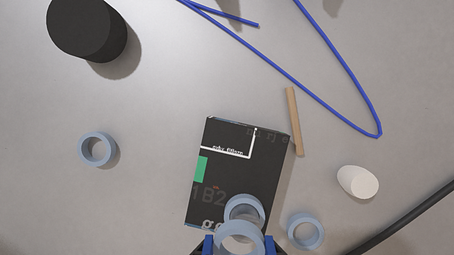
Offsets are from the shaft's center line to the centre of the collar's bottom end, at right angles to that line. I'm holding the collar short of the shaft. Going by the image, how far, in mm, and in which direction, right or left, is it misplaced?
4.2 mm, left
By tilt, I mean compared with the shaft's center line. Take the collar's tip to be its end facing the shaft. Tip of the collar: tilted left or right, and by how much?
Right by 3°
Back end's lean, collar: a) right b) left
b
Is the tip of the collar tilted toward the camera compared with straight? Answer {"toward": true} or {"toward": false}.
{"toward": true}
